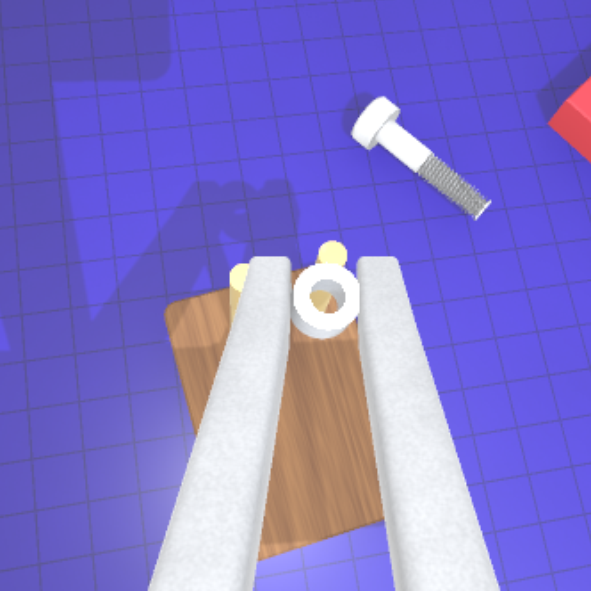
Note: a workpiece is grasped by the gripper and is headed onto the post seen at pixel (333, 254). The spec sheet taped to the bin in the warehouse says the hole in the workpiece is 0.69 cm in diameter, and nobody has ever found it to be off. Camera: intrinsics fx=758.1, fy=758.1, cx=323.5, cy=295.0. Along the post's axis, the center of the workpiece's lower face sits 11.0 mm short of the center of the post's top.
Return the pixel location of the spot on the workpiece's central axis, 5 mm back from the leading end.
(325, 300)
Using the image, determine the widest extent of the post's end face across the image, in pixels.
29 px
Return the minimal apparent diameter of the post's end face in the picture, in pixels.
27 px
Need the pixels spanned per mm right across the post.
4.6
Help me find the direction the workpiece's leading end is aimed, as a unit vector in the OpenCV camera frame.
[-0.17, 0.27, 0.95]
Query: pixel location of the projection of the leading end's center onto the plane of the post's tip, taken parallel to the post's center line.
(315, 320)
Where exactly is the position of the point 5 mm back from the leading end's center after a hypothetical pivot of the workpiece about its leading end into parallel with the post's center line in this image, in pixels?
(323, 299)
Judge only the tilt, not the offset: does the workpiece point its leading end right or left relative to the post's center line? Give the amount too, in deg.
Left, 4°
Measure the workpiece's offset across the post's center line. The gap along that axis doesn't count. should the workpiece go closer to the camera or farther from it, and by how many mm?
farther from the camera, 15.6 mm
